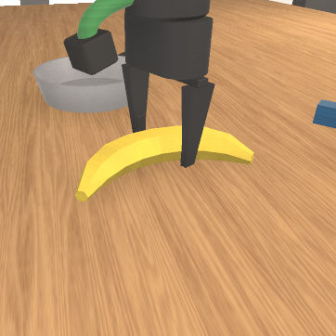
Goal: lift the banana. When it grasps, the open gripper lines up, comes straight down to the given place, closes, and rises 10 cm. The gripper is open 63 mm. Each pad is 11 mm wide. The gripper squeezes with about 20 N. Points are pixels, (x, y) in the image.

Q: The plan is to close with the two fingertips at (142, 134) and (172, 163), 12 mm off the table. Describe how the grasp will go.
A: It's held firmly, and lifts cleanly.
